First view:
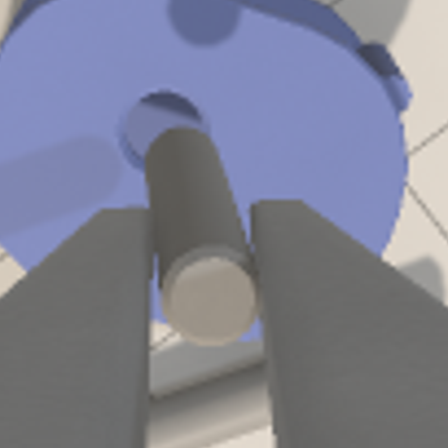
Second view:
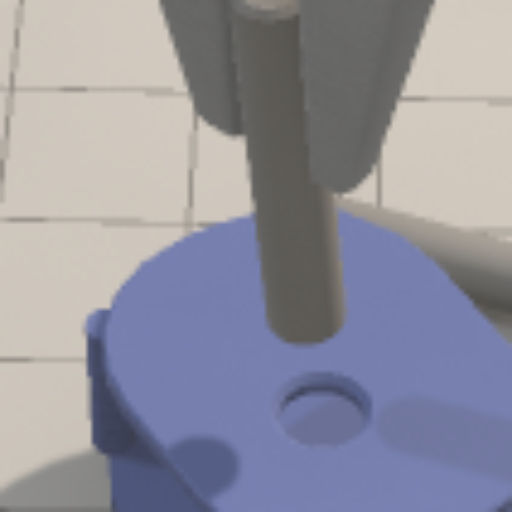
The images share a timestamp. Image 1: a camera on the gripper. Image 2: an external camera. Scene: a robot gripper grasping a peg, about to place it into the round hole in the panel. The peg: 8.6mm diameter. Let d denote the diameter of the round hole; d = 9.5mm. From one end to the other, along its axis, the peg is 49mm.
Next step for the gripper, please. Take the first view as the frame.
Tilt the peg's back end 2.8 deg to the left and 3.5 deg further from the camera, pivoting on its tip. Move the peg 2.2 mm to the left. Then guide it straight in.
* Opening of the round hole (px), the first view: (163, 131)
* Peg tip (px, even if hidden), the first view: (181, 162)
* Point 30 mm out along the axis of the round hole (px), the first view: (161, 210)
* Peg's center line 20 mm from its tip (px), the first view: (192, 208)
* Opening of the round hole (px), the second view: (321, 409)
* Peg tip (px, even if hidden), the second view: (307, 320)
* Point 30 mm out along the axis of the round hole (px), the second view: (323, 219)
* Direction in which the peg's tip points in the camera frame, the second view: [0.00, 0.65, 0.76]
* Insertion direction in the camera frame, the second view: [-0.08, 0.66, 0.75]
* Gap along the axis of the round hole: 12.9 mm
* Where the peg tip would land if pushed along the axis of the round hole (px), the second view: (306, 400)
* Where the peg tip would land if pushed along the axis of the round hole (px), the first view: (181, 132)
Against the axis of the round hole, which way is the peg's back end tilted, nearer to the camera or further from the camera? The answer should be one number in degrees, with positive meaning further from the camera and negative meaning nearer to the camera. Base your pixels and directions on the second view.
-0.9
